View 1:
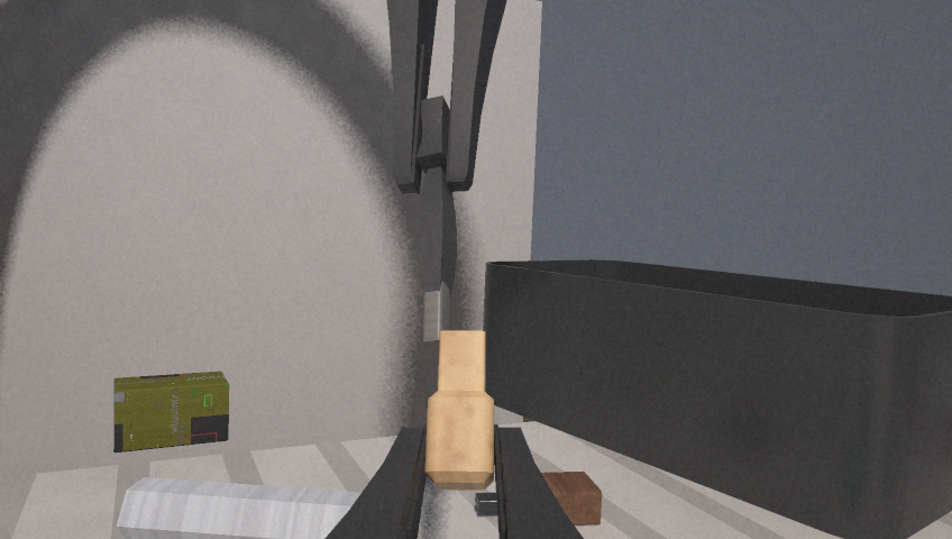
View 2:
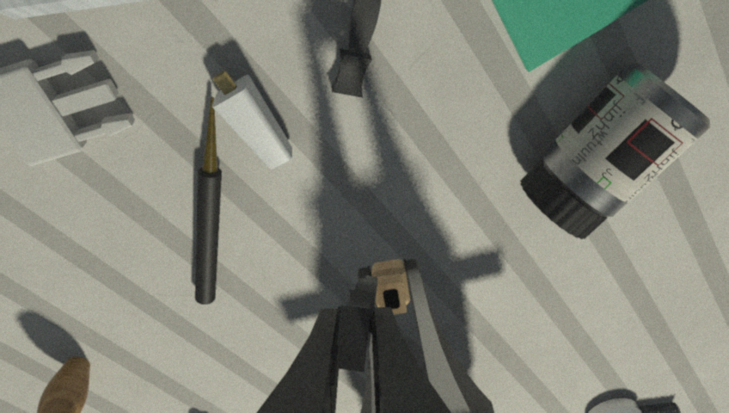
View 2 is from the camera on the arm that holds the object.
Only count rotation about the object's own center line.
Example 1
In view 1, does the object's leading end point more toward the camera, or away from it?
toward
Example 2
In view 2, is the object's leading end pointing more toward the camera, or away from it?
away
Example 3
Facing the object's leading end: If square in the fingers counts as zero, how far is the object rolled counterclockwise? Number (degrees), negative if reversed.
8
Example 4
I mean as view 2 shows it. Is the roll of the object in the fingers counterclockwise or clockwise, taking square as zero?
clockwise
